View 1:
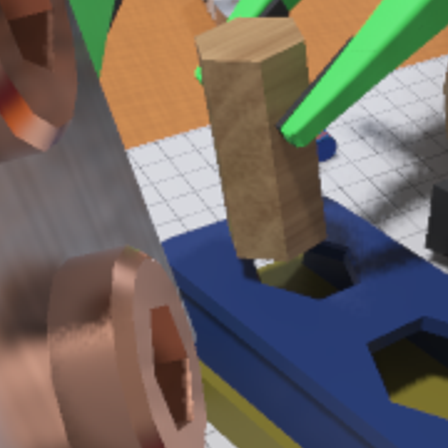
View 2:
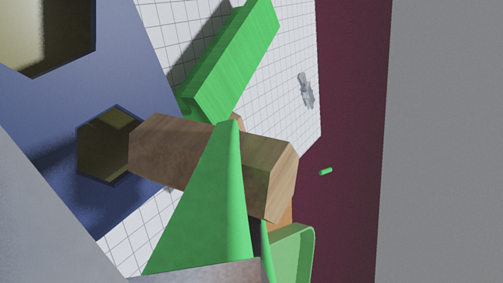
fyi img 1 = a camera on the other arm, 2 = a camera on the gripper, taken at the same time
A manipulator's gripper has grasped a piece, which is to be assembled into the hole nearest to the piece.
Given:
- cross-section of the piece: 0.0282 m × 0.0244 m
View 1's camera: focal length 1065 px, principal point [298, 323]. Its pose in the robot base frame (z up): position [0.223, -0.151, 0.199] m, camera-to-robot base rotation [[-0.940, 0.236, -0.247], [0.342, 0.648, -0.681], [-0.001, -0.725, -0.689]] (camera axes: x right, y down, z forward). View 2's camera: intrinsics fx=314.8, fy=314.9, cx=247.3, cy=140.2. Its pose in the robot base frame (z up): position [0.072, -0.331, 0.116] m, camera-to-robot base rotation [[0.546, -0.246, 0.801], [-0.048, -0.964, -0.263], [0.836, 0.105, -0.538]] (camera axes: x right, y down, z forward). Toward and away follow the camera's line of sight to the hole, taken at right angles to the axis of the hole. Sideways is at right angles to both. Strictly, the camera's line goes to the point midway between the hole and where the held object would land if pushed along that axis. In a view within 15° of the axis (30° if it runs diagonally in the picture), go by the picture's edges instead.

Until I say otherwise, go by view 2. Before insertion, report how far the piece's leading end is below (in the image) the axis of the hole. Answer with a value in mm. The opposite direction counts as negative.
-6.0

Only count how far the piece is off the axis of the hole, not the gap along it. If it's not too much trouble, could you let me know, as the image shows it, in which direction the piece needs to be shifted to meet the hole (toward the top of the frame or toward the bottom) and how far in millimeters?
Toward the bottom of the frame, 6.0 mm

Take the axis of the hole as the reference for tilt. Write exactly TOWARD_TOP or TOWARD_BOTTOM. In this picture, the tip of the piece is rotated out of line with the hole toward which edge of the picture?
TOWARD_BOTTOM

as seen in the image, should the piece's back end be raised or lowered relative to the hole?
it should be lowered.

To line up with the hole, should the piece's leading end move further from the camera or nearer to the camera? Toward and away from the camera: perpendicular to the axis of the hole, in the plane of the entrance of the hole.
Nearer

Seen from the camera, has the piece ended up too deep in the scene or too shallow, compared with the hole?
Too deep

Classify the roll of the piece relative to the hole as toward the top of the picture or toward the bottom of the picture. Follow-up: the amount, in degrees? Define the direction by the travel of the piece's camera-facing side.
0 degrees

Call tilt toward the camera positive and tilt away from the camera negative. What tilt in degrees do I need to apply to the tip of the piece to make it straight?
-13°

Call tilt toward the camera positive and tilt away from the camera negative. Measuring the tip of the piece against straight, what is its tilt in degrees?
+13°
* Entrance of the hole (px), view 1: [305, 264]
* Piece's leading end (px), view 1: [277, 233]
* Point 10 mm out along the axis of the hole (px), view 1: [310, 234]
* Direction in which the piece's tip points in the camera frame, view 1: [0.11, 0.78, 0.62]
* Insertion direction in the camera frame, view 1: [-0.14, 0.80, 0.59]
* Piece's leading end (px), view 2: [153, 147]
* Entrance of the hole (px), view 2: [115, 147]
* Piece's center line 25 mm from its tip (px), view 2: [204, 161]
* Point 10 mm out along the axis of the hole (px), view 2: [128, 153]
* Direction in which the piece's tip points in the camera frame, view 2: [-0.87, -0.20, 0.44]
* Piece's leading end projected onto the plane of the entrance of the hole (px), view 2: [139, 141]
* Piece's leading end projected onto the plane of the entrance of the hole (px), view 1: [272, 267]

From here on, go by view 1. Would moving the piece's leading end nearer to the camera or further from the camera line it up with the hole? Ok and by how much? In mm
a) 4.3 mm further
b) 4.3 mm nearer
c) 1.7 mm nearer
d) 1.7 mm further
a

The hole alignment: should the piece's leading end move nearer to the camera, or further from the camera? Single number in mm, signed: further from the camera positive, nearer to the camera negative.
4.3
